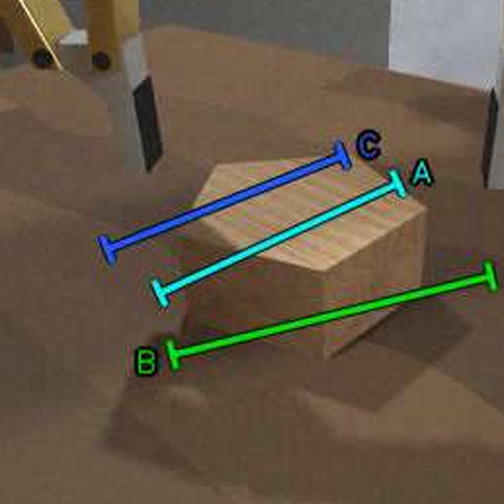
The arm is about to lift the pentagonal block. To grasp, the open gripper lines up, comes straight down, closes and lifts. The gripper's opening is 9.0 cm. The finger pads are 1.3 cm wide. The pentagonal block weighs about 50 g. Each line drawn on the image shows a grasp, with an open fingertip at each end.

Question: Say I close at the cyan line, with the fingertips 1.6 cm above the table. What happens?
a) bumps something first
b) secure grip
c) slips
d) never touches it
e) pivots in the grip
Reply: b
